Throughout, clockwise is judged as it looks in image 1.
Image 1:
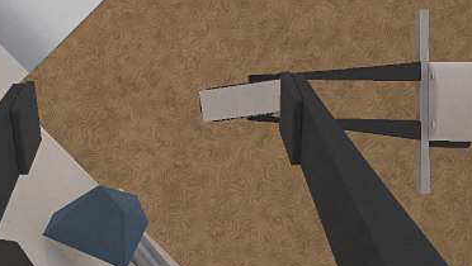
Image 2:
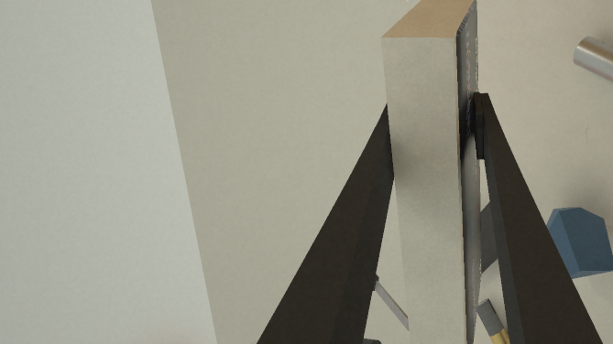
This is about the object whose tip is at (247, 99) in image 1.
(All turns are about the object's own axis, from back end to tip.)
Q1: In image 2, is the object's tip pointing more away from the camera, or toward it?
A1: Away

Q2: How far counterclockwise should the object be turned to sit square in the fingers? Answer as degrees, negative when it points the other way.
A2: -9

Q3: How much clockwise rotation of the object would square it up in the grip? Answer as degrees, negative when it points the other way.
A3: 9
